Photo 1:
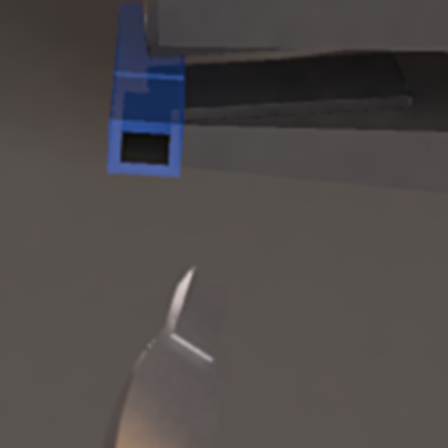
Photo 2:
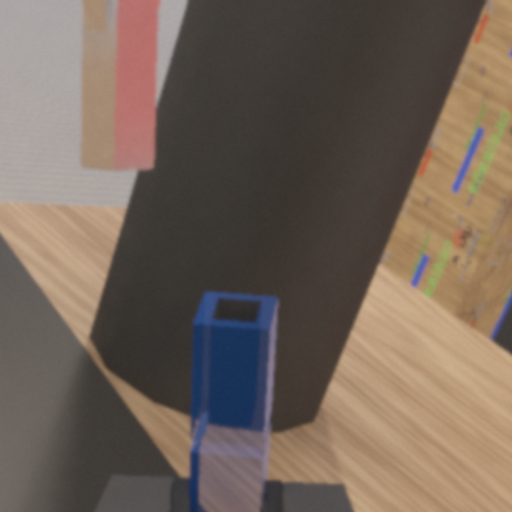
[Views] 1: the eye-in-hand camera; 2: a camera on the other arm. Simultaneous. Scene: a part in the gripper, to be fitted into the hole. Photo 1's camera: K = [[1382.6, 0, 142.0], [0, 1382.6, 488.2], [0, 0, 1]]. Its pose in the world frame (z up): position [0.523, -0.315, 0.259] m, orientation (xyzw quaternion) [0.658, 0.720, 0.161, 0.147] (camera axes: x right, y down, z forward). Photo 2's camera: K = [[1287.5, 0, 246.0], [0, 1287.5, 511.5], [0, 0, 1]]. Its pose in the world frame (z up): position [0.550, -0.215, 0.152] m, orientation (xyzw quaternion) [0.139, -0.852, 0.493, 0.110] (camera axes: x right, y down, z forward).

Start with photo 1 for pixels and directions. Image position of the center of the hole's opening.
(145, 148)
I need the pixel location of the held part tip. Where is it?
(205, 287)
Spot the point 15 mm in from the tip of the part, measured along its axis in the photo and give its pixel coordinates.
(178, 374)
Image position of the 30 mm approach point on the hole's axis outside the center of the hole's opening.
(136, 313)
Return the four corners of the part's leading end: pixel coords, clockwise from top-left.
(194, 264), (232, 289), (215, 308), (178, 284)
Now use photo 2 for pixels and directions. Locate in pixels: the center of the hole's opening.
(236, 310)
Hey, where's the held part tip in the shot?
(117, 168)
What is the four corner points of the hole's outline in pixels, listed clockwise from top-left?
(218, 297), (262, 301), (256, 323), (210, 319)
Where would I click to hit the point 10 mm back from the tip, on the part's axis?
(120, 18)
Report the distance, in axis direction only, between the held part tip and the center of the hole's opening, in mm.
12.4 mm
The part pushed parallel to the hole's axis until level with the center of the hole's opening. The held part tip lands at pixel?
(118, 332)
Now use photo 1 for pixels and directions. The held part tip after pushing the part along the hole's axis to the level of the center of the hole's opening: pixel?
(204, 223)
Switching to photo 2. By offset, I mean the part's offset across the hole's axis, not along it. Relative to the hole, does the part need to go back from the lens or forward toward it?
Back from the lens, 5.7 mm.
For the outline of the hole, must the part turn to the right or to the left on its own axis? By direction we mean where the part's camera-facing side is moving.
Right
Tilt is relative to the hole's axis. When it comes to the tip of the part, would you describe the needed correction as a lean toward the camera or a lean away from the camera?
Away
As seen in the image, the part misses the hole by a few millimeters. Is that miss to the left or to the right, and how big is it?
To the left, 9.2 mm
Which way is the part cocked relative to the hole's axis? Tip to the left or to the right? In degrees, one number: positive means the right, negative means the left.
-0.9
